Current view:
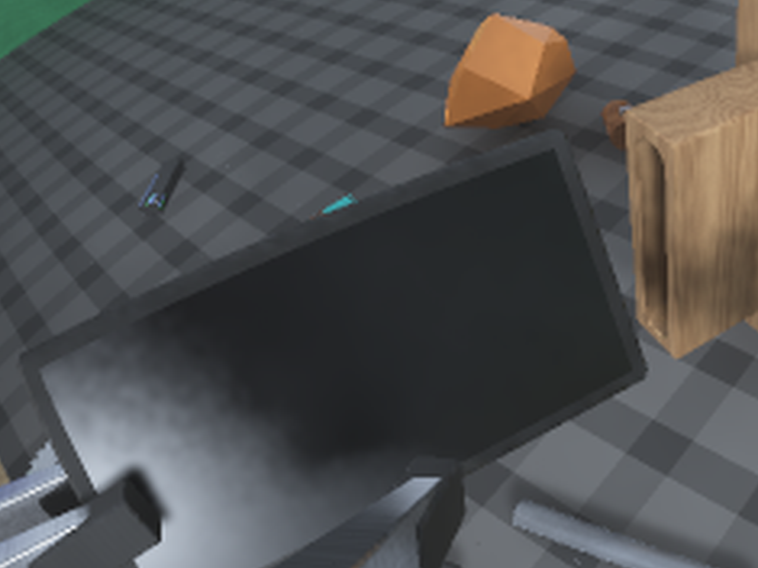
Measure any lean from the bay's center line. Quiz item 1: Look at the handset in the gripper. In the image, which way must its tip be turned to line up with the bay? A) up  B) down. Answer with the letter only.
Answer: A
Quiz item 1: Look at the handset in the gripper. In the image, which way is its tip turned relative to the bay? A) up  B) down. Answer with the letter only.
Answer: B
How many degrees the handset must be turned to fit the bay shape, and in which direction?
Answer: 36° clockwise
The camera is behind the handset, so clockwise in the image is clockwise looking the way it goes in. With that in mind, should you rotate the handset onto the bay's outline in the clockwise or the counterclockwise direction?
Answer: Rotate it in the clockwise direction.
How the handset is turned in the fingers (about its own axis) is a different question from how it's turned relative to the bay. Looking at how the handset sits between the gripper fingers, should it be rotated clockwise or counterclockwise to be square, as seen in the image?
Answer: Clockwise
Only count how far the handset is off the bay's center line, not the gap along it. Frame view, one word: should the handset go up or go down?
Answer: down
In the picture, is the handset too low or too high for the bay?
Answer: It's too high in the picture.
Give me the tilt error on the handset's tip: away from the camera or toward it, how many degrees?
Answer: Away from the camera, 6°
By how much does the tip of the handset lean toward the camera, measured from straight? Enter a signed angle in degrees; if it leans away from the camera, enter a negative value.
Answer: -6°
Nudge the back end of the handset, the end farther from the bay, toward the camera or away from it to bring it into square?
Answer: Away from it
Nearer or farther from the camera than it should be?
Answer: nearer
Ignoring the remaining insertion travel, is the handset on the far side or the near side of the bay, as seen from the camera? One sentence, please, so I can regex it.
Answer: It is on the near side.
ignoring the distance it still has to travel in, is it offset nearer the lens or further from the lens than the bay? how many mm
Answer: nearer the lens, 13 mm
